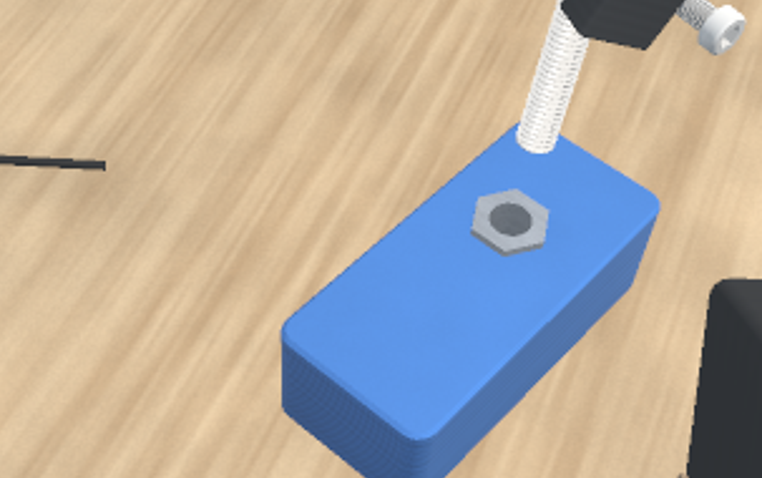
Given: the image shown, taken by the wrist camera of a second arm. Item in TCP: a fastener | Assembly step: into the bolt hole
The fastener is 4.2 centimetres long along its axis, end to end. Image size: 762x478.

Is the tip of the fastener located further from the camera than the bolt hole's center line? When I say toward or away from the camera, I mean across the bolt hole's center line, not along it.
yes
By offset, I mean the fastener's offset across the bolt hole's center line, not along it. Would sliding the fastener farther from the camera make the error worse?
Yes
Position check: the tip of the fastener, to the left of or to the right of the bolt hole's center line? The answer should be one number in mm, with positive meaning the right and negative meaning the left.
+1.3
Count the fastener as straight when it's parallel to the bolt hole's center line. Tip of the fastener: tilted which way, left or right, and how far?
4° to the left
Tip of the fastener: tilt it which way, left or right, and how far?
4° to the right
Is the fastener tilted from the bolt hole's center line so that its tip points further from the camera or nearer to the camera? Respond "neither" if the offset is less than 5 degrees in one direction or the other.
nearer
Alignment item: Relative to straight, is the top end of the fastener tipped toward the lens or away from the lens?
The top end is tipped 11° away from the lens.
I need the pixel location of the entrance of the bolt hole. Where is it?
(510, 219)
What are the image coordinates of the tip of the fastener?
(534, 142)
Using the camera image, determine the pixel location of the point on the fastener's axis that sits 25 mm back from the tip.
(569, 33)
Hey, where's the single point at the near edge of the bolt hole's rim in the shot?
(507, 235)
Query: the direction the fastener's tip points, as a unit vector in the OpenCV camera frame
[-0.16, 0.70, 0.70]
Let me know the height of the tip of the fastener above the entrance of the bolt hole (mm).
19.5 mm
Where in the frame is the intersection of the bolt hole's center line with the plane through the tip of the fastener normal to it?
(525, 154)
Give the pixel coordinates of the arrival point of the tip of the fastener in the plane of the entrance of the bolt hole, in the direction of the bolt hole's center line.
(519, 207)
